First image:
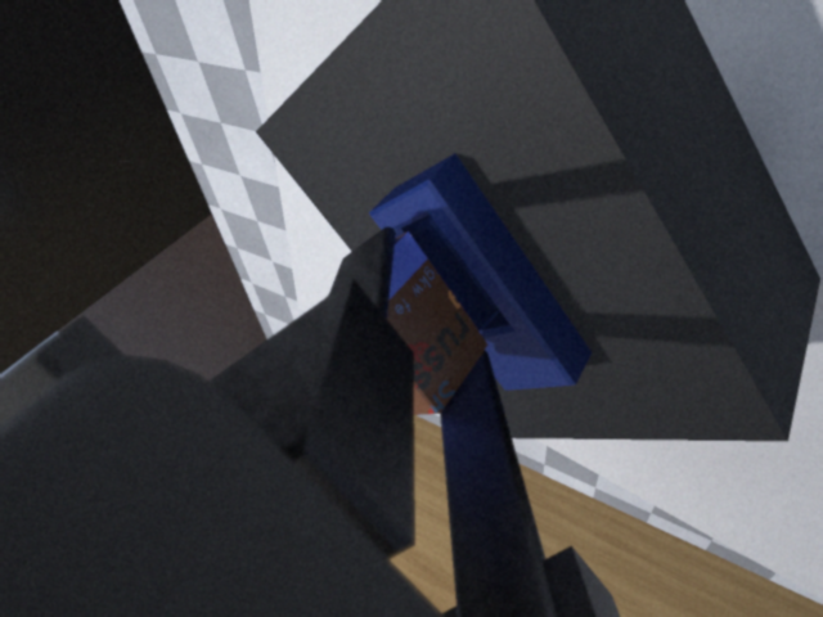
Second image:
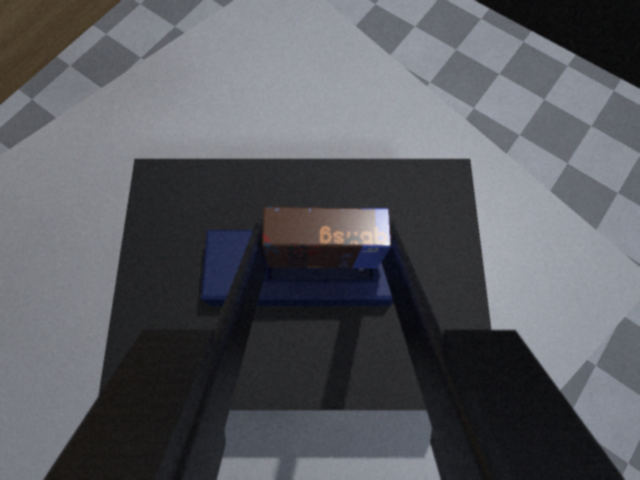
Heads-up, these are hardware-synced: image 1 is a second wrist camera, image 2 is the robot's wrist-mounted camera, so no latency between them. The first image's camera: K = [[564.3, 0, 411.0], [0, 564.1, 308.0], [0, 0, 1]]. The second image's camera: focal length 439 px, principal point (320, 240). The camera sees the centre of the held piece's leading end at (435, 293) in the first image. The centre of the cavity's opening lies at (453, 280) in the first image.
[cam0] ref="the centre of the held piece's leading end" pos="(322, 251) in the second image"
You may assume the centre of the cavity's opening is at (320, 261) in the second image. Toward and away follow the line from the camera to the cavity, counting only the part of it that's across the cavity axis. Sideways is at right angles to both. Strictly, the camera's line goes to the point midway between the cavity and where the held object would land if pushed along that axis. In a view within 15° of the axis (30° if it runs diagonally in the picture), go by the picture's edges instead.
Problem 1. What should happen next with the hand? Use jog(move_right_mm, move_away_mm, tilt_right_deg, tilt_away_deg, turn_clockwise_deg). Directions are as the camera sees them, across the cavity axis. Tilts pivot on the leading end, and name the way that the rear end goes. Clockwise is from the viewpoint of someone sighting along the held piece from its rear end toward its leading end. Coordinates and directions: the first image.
jog(1.6, -1.5, 2, 2, 0)

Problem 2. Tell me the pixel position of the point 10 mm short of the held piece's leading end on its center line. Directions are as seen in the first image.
(418, 313)

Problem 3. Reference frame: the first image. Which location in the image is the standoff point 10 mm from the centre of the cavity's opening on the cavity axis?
(437, 300)

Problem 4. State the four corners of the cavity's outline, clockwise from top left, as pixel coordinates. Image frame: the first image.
(397, 231), (426, 217), (508, 328), (476, 334)

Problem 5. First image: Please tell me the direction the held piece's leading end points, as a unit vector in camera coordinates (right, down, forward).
[0.54, -0.61, 0.58]

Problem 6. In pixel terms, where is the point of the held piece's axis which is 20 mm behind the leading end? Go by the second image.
(325, 236)

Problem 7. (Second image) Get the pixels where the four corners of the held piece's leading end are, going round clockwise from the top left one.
(271, 236), (373, 237), (375, 267), (270, 266)

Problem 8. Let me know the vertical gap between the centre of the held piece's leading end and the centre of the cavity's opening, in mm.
7.2

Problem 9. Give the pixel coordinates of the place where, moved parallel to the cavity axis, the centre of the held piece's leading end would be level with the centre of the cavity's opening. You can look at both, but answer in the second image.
(322, 256)

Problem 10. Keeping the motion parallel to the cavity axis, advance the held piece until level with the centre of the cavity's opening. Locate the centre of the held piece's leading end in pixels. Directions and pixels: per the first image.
(447, 279)

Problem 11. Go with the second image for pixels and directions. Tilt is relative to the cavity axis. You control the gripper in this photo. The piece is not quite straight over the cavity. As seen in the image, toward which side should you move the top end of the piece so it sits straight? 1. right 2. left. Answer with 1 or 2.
2
